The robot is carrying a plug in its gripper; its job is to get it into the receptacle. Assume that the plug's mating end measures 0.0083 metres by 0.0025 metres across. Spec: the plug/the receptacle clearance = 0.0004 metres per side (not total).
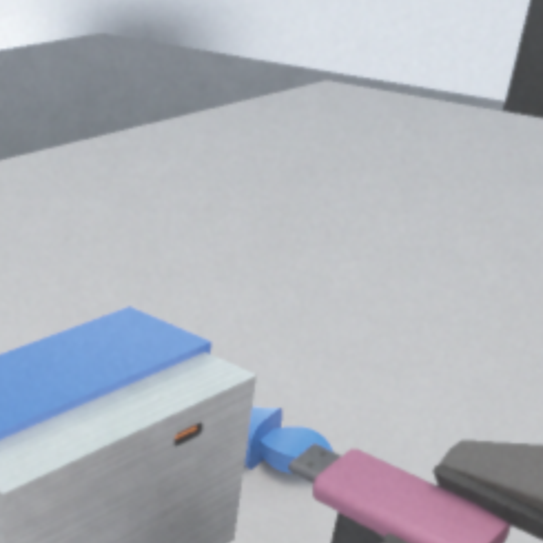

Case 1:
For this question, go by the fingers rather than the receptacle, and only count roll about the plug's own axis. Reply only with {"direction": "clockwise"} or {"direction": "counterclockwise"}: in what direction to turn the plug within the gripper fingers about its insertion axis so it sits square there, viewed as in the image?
{"direction": "counterclockwise"}
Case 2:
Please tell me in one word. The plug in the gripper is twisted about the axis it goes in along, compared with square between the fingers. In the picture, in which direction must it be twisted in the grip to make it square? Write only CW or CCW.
CCW
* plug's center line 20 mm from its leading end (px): (397, 504)
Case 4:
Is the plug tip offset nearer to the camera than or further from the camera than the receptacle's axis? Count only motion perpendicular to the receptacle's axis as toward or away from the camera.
nearer
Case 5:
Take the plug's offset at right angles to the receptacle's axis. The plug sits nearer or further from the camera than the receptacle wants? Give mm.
Nearer, 4.5 mm.
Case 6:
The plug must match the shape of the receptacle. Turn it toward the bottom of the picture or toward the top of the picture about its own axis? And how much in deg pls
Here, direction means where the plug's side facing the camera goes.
12 degrees up
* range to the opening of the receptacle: 20.5 cm
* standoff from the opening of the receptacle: 27.3 mm
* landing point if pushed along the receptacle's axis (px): (191, 402)
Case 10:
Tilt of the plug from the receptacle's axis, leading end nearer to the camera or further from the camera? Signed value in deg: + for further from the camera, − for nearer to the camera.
0
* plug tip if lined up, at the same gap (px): (295, 490)
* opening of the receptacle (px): (188, 434)
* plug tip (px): (301, 456)
